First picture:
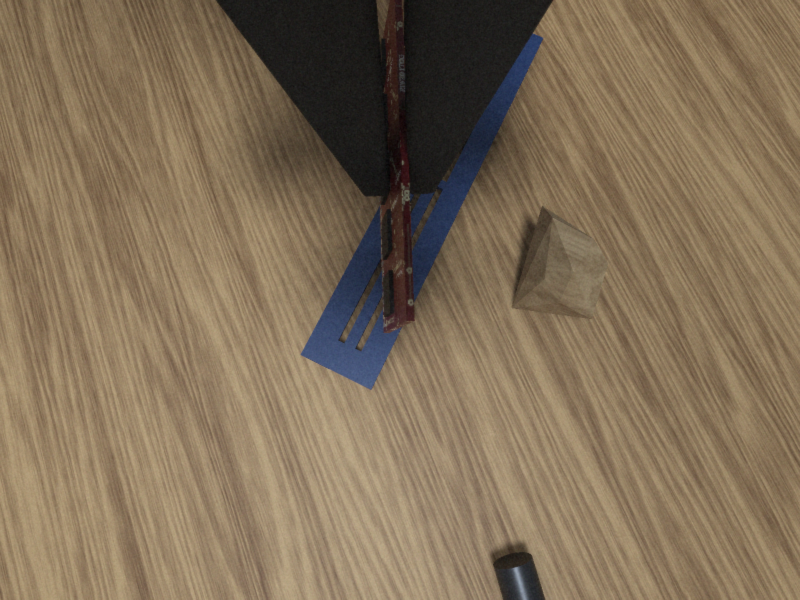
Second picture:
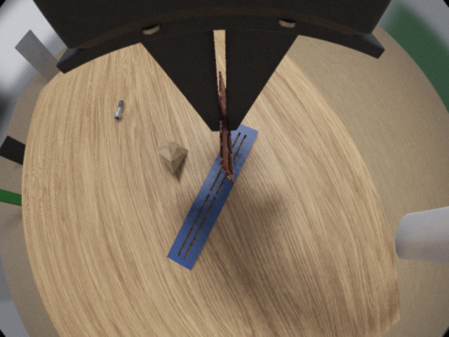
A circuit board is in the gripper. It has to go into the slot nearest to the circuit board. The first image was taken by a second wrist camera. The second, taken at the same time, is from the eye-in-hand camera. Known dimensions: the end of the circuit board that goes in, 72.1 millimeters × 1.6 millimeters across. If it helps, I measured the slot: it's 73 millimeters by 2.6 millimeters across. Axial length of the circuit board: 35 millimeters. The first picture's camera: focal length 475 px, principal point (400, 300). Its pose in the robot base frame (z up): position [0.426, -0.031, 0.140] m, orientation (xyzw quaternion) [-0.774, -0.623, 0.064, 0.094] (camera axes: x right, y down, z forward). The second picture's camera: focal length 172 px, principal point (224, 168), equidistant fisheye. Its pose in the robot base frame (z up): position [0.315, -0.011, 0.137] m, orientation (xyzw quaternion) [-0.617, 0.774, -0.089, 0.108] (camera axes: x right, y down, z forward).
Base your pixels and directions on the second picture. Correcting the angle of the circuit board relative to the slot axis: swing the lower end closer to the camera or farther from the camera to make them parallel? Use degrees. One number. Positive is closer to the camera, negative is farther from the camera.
-6
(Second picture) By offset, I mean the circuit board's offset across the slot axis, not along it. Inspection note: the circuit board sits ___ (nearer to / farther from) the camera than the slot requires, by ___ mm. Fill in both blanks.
Farther from, 2 mm
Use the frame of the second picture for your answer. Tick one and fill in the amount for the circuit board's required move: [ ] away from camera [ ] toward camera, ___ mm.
Toward camera, 2 mm
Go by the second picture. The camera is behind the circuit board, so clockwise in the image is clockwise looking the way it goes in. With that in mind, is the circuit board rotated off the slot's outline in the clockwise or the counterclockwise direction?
It's rotated off in the counterclockwise direction.
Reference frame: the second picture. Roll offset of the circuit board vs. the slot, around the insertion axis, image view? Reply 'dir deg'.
ccw 28
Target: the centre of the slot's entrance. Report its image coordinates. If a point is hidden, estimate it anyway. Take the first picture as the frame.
(384, 257)
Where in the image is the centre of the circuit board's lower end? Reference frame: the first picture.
(382, 200)
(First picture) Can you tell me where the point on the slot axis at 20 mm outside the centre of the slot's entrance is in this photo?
(383, 240)
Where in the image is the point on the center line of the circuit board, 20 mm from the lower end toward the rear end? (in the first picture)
(393, 170)
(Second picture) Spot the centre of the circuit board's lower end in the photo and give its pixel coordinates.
(230, 137)
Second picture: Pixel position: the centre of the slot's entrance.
(232, 163)
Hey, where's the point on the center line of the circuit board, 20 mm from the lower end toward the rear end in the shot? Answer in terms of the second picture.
(225, 122)
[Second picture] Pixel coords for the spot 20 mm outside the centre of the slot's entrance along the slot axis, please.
(231, 156)
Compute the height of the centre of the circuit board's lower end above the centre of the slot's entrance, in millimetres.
57
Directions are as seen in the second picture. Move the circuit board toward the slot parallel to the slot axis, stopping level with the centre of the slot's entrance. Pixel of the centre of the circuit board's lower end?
(231, 161)
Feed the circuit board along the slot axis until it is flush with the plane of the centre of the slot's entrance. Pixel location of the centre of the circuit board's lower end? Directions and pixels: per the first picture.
(385, 262)
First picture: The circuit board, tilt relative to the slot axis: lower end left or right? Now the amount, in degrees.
8° left
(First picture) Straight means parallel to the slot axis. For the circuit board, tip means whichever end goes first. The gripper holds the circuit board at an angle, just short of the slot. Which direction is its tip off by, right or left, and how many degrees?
Left, 8 degrees
